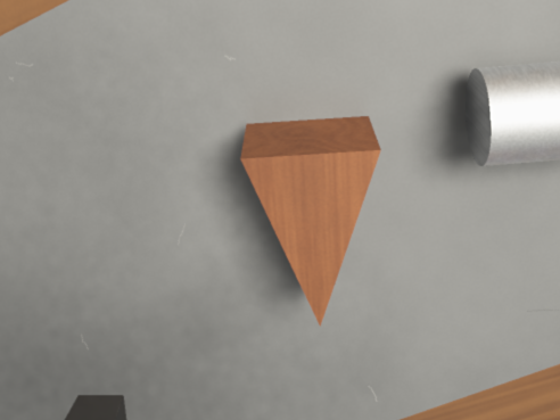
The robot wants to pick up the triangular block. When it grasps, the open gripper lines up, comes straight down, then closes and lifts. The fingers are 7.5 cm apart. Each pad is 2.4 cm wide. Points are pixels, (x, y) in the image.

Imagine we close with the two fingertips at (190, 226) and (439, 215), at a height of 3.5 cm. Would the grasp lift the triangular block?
No.
